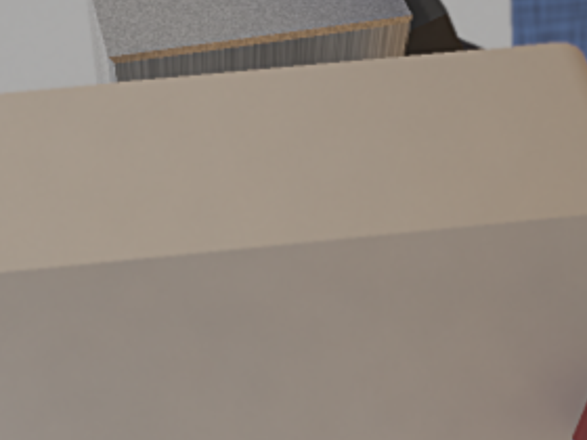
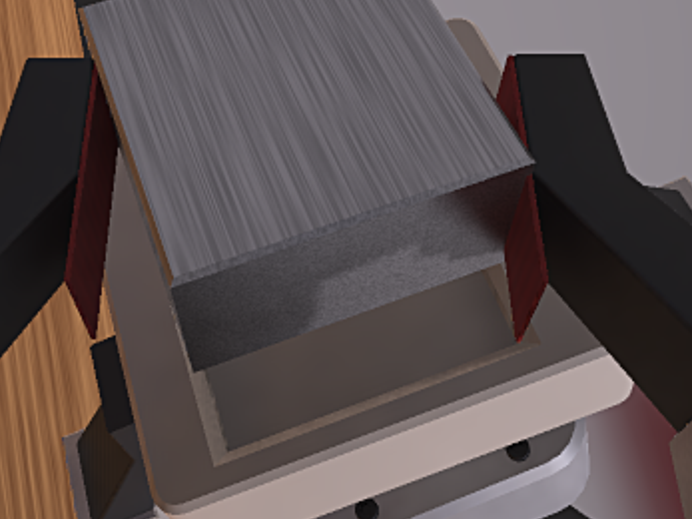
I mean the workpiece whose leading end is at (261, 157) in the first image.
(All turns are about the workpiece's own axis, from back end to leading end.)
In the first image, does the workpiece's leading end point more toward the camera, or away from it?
Toward

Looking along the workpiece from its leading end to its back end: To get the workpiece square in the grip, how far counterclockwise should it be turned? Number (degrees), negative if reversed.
21

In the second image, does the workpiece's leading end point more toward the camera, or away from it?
Away

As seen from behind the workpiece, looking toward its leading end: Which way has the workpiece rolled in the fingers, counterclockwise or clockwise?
Counterclockwise
